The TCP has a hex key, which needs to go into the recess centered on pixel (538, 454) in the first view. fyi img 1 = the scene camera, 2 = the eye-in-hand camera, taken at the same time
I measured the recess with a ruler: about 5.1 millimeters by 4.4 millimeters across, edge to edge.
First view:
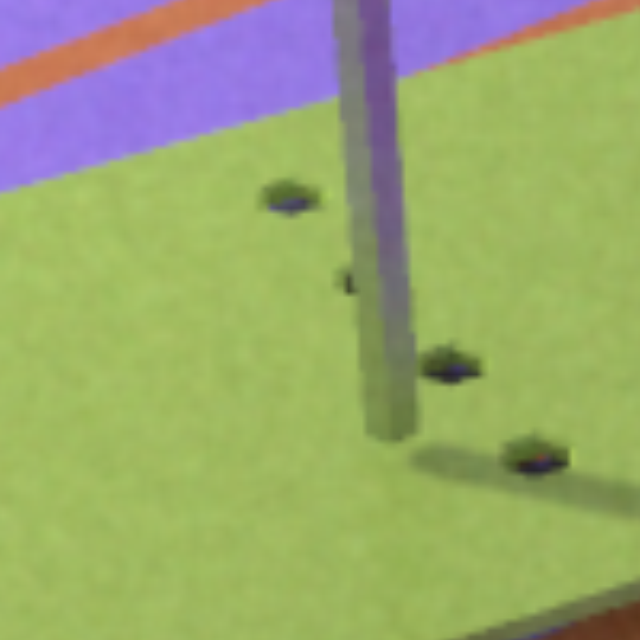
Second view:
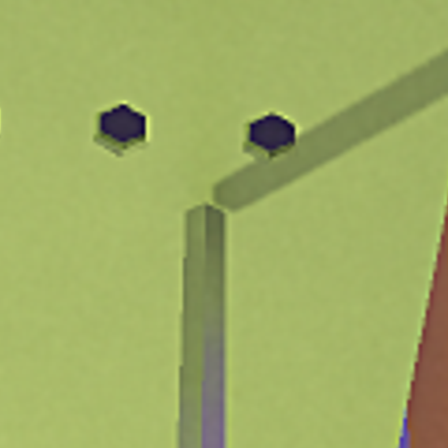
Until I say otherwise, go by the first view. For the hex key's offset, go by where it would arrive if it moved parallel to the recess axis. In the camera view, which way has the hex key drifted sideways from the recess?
To the left
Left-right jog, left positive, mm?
-10 mm
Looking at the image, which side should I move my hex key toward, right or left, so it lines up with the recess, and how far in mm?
Right, 10 mm
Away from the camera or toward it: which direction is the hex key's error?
Away from the camera.
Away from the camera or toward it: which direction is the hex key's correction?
Toward the camera.
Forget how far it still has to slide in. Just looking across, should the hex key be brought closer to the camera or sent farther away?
closer
